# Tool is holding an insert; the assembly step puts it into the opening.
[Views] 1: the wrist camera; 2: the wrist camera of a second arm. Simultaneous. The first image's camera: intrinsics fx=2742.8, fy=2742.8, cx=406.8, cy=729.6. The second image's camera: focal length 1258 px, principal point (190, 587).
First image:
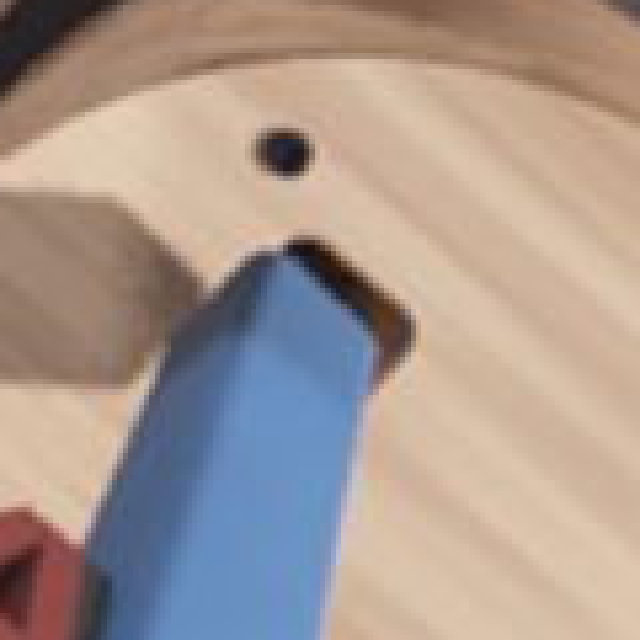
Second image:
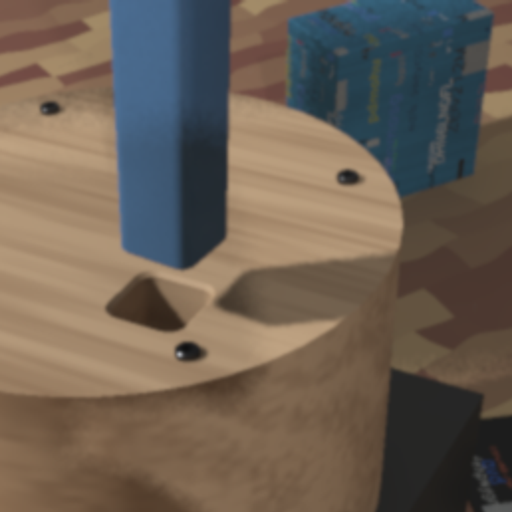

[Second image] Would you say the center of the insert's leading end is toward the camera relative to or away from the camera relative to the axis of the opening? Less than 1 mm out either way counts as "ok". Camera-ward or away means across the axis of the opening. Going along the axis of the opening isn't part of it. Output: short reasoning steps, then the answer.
The second image: leading end at (174, 243), opening at (160, 300)
The first image: leading end at (271, 349), opening at (307, 336)
Let g be the gap along the axis, d the offset away from the second image's camera, and s the offset to the right in the second image
s ≈ 2.9 mm
In the second image it looks 8.7 mm out along the axis: 0.83 g + 0.55 d = 8.7
In the first image it looks 1.4 mm out along the axis: 0.29 g + 0.96 d - 0.02 s = 1.4
Solving: g = 11.8 mm, d = -2.1 mm
Final answer: toward
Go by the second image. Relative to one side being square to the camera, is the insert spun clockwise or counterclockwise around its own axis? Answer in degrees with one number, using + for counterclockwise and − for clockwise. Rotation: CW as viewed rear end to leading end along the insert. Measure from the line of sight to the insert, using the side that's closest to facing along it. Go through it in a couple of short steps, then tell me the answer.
Across its leading end, its midline runs from (141, 232) to (207, 254)
Square to the camera, that would run from (134, 244) to (213, 243)
So it's rolled about 33° clockwise
Final answer: -33
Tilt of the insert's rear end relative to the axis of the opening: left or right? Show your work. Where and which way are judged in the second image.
Leading end at (174, 243)
30 mm back along its center line: (171, 57)
If it were straight, that would be at (162, 58)
The difference has a component of 8.7 px right
At about 6.98 px/mm, that's 8.7 / 6.98 = 1.2 mm
Its rear end leans asin(1.2 / 30) = 2° that way, so its leading end points left
Final answer: right
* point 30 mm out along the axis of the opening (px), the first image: (293, 450)
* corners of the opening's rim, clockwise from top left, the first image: (299, 225), (420, 330), (316, 444), (195, 343)
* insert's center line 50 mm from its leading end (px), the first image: (203, 571)
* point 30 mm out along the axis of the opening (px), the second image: (148, 131)
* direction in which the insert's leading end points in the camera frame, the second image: [0.00, 0.69, 0.72]
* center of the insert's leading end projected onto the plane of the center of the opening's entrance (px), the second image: (178, 306)
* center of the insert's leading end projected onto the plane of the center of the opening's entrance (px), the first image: (278, 308)
